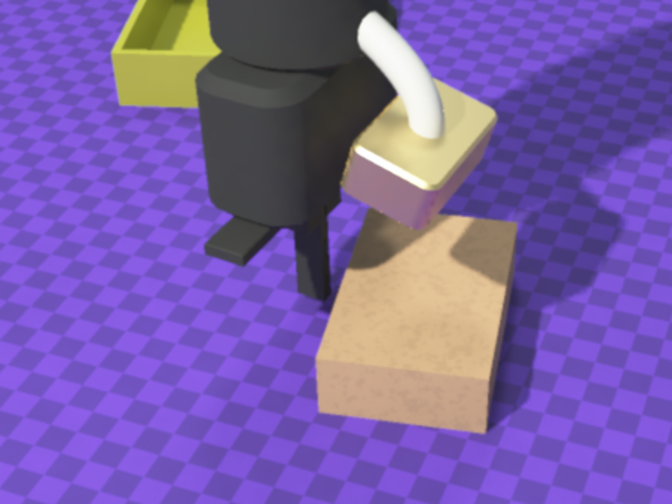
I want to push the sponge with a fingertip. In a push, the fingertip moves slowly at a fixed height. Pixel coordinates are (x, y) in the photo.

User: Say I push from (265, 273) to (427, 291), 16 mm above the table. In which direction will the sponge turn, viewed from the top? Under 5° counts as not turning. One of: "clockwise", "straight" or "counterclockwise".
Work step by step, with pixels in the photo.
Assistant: In the photo, it goes mostly right.
The center of mass is at (422, 312).
The push's line passes above the center of mass.
Pushing right, above the center of mass, turns it clockwise.
Answer: clockwise
